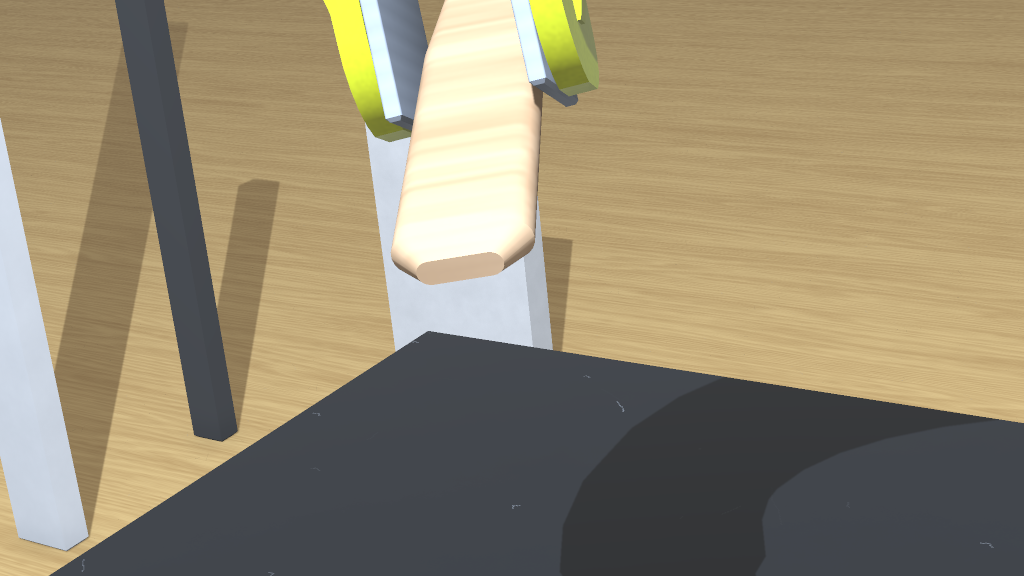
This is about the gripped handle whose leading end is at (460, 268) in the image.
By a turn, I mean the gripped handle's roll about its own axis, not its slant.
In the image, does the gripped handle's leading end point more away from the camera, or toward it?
Toward
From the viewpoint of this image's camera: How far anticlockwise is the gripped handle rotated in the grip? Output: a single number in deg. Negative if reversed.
-5
